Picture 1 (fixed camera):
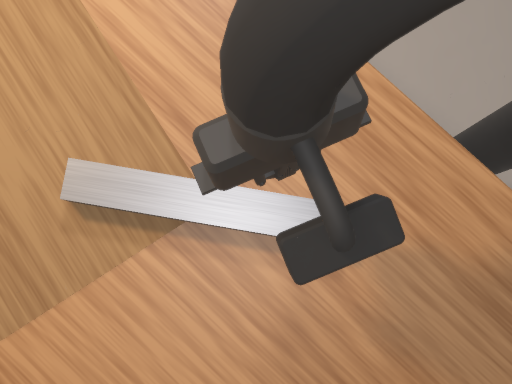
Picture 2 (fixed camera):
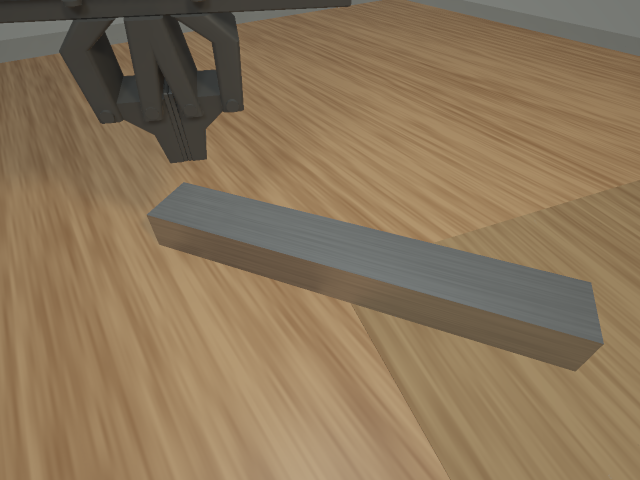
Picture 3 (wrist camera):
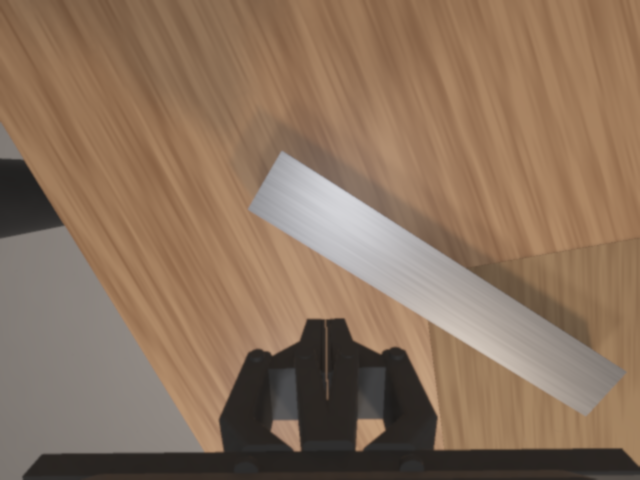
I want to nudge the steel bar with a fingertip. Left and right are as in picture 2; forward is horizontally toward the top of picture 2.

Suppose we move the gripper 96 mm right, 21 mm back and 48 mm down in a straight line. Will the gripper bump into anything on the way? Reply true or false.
false
